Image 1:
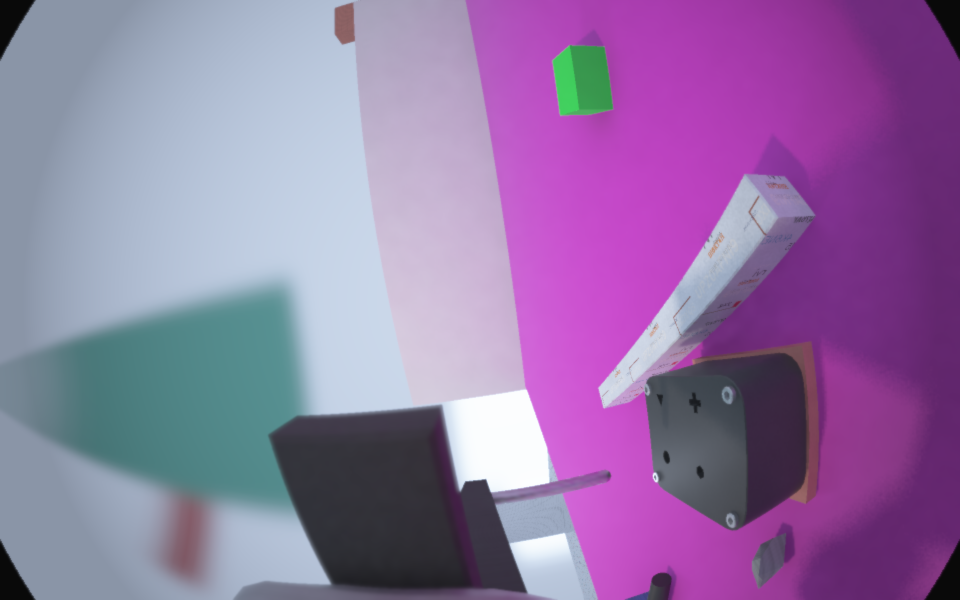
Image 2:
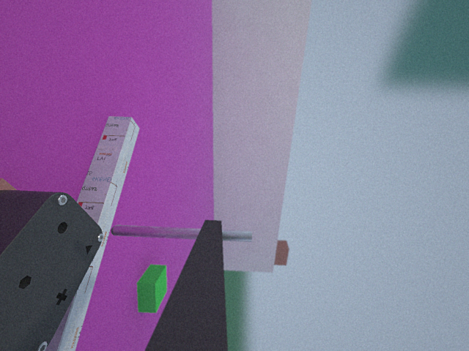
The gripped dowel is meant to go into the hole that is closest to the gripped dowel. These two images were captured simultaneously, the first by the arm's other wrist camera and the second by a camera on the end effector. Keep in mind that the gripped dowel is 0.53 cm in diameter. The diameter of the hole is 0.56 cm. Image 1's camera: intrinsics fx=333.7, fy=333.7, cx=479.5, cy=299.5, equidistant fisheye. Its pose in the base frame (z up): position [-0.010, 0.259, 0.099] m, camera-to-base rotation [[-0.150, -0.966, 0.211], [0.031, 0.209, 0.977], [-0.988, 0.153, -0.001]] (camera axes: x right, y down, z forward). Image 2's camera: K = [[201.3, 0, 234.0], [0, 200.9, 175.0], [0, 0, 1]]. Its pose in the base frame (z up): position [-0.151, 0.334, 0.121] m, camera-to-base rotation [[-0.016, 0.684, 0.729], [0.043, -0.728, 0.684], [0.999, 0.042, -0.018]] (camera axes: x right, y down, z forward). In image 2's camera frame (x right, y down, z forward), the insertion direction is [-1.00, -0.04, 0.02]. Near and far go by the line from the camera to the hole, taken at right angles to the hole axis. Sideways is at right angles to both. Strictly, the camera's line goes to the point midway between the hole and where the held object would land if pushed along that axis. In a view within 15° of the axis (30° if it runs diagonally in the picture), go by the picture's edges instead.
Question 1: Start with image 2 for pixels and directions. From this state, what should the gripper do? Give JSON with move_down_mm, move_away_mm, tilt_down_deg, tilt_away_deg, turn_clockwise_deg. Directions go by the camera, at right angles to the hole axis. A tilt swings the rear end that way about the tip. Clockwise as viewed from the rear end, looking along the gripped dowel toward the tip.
{"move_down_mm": 0.0, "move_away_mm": 0.0, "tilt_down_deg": 0, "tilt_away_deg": 0, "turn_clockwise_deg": 0}
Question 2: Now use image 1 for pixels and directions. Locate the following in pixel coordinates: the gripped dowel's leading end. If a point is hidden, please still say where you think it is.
[610, 474]
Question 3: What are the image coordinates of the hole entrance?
[666, 457]
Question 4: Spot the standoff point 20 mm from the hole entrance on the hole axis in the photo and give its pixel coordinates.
[622, 471]
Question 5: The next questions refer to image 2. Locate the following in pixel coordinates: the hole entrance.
[62, 227]
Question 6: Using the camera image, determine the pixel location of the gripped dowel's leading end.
[111, 230]
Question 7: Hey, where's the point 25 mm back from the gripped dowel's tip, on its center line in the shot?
[161, 232]
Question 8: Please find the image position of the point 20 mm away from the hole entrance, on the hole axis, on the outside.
[102, 229]
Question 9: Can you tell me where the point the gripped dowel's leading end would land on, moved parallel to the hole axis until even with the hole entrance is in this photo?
[62, 227]
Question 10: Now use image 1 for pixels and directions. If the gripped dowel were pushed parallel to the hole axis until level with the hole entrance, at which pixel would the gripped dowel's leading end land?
[666, 457]
